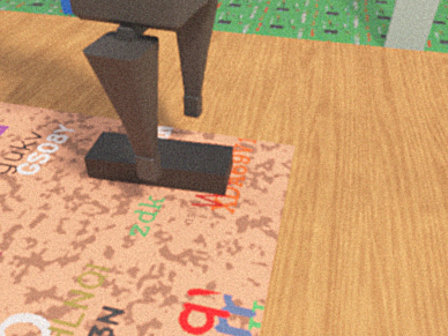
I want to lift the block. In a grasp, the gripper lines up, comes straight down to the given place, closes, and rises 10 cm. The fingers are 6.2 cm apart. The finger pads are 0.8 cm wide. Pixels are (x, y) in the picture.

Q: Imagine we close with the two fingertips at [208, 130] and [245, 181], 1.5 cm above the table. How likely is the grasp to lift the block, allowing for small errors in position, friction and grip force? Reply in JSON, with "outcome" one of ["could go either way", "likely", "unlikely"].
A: {"outcome": "unlikely"}
